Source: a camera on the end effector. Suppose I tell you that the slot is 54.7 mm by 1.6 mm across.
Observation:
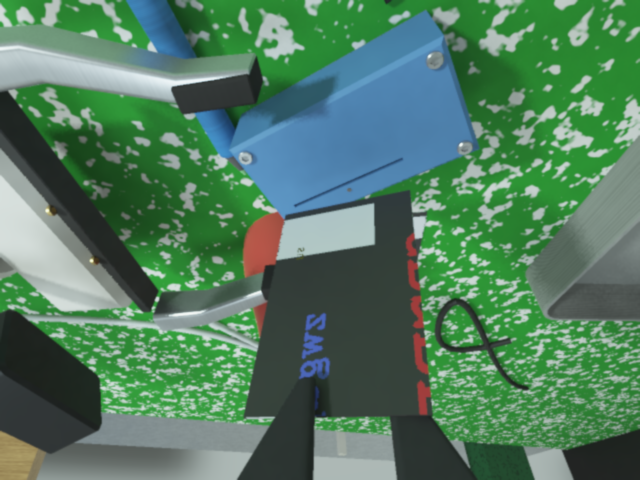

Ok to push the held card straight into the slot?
Not yet. Tilt the held card's back end 5° to the right and 4° nearer to the camera, pivoting on its tip. Twist it 10° anticlockwise, as seen from its back end. Move the held card 0.9 mm to the right and 2.4 mm further from the camera. Then push it straight in.
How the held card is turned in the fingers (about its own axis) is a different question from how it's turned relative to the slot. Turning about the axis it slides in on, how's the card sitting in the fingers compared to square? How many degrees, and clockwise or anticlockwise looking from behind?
15 degrees anticlockwise
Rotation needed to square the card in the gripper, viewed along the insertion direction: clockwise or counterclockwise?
Clockwise
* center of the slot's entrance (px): (345, 183)
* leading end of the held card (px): (344, 203)
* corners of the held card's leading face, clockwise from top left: (288, 213), (406, 190), (406, 191), (289, 215)
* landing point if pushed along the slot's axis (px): (343, 179)
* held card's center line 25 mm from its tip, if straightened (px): (346, 244)
